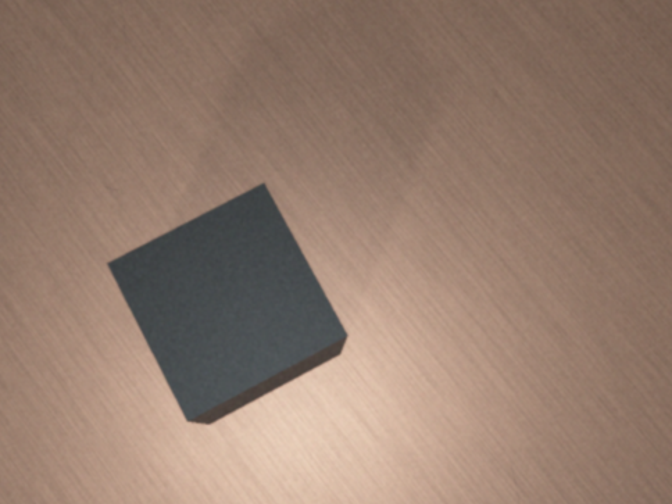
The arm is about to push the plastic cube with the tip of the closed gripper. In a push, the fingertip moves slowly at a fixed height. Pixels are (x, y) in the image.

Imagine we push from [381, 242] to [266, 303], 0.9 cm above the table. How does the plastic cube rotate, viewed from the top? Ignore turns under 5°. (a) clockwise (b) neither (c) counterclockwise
b
